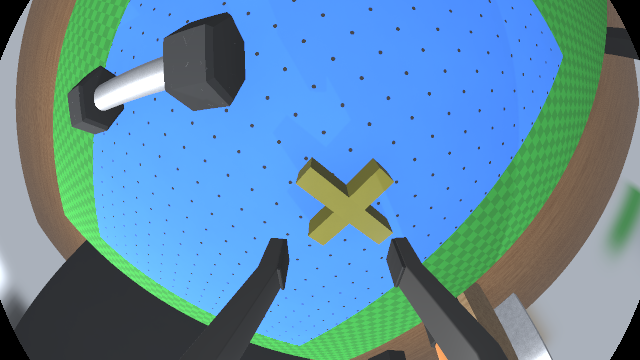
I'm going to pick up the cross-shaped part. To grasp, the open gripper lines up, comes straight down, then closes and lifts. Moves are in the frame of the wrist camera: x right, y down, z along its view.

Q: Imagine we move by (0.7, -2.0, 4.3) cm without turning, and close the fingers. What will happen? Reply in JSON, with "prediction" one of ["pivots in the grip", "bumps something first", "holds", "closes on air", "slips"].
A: {"prediction": "holds"}
